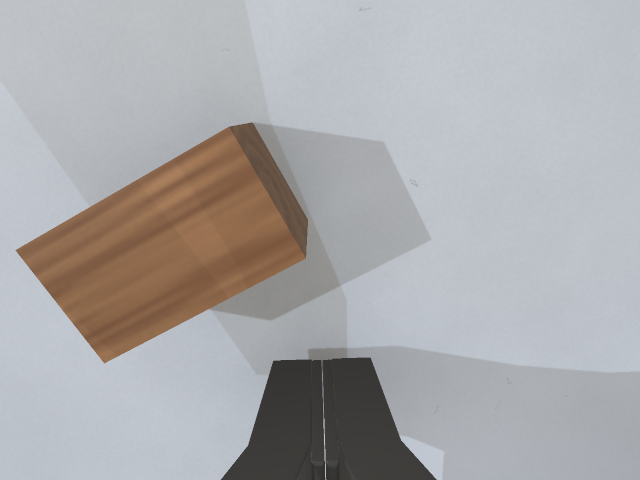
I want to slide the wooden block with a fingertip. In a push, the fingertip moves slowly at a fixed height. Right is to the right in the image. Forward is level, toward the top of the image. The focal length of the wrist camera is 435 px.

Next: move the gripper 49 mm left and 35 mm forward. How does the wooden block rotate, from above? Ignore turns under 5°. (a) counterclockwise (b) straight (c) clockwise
c

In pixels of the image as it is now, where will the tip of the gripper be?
(93, 256)

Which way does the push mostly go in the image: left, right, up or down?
left

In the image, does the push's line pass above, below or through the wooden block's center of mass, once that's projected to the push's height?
Below it

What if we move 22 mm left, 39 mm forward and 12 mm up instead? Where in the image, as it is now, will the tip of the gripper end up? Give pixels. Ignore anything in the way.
(209, 258)
